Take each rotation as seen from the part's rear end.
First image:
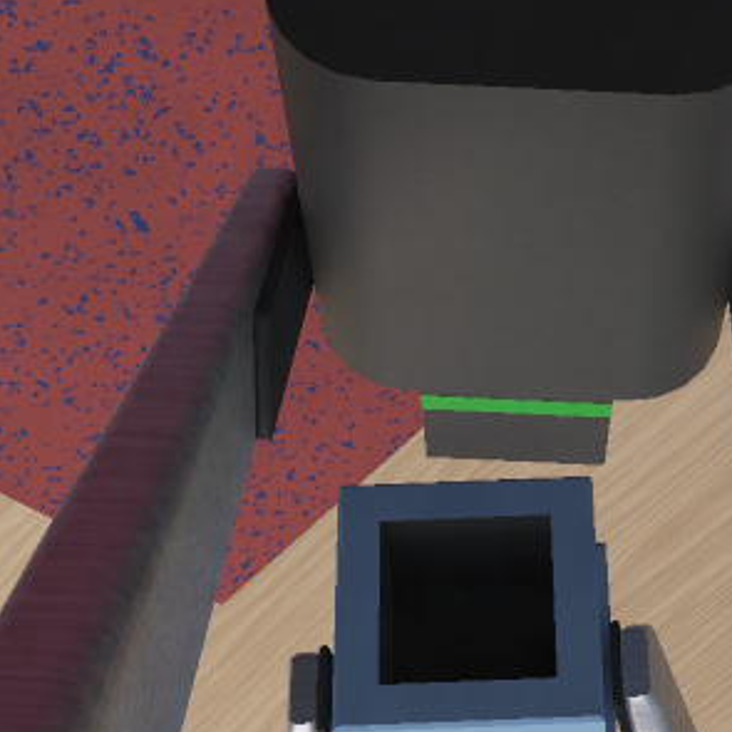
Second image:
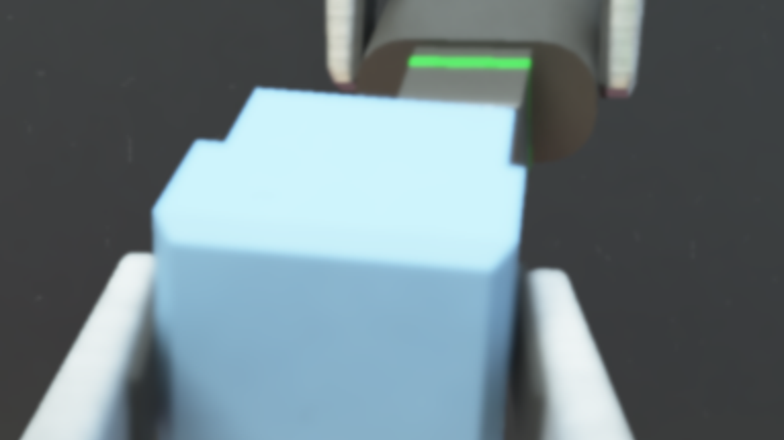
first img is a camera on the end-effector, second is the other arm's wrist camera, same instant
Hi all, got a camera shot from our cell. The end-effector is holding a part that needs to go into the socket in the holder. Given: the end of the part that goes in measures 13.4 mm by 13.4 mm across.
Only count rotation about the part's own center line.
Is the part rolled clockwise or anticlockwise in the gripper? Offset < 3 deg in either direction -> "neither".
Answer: neither
